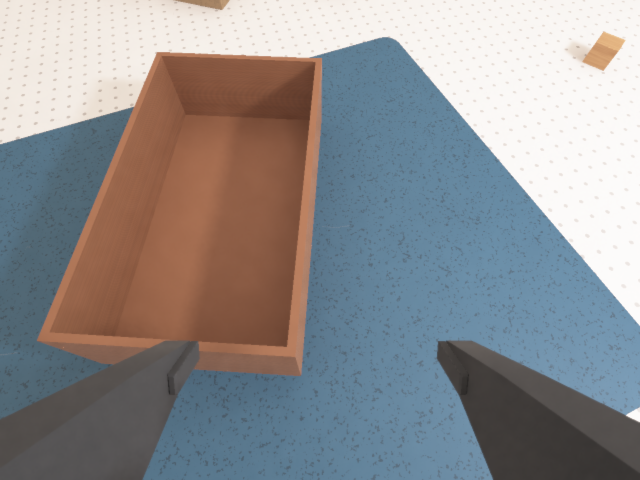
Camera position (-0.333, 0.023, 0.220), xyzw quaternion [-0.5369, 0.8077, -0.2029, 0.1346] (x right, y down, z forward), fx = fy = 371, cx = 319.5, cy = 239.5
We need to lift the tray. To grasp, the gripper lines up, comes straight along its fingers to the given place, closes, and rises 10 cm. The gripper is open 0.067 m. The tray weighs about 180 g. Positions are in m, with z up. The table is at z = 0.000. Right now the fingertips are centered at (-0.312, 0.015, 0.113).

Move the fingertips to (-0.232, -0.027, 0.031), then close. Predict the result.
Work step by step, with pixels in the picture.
Open fingertips: (274, 223) and (387, 223)
Their height above the table: 0.031 m
Way in: clear.
The fingers overlap it by 0.031 m from their tips.
Width at the pads: 0.003 m
Once gripped, the pads press on it head-on.
Weight: about 180 g
Center of mass: (224, 204)
The pads can hold that.
Answer: It's held firmly, and lifts cleanly.

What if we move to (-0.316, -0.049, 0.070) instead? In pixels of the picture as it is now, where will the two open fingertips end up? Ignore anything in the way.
(383, 318) and (546, 318)

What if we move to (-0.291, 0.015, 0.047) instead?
(229, 337) and (373, 337)

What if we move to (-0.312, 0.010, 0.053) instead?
(251, 374) and (408, 374)

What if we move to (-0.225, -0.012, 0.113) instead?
(211, 116) and (379, 116)
